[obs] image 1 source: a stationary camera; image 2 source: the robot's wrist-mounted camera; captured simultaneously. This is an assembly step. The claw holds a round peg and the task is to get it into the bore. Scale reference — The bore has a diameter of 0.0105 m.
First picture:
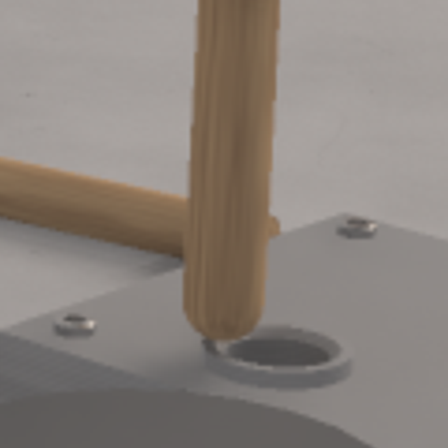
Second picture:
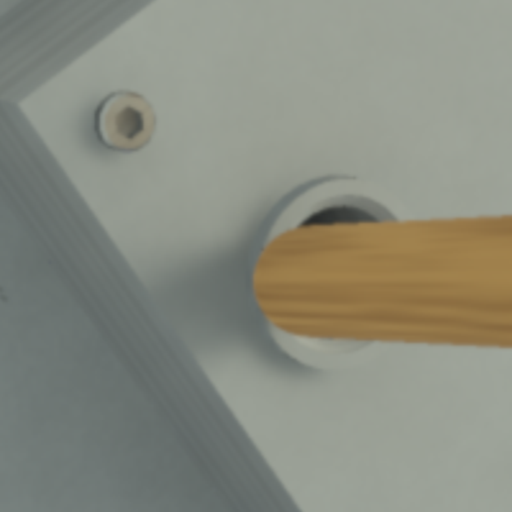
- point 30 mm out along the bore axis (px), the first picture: [293, 50]
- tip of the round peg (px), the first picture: [221, 340]
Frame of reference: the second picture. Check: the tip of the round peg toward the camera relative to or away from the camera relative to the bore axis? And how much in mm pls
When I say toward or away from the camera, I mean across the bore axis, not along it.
toward, 5 mm
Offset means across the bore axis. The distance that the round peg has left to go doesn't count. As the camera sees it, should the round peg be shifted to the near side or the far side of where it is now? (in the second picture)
the far side
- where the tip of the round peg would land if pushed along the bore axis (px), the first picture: [221, 348]
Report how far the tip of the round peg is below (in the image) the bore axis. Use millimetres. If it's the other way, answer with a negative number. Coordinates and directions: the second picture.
2
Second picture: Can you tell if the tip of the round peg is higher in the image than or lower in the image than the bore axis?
lower
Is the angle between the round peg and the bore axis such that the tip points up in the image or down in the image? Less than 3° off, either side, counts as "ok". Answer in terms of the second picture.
down
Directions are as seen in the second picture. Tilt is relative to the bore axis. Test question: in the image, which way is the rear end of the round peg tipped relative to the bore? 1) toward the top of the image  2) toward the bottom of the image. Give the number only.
1
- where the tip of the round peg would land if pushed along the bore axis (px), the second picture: [276, 279]
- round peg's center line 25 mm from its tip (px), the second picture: [488, 281]
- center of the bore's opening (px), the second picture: [343, 275]
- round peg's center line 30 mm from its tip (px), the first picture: [237, 34]
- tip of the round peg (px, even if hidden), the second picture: [281, 281]
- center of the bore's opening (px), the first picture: [277, 346]
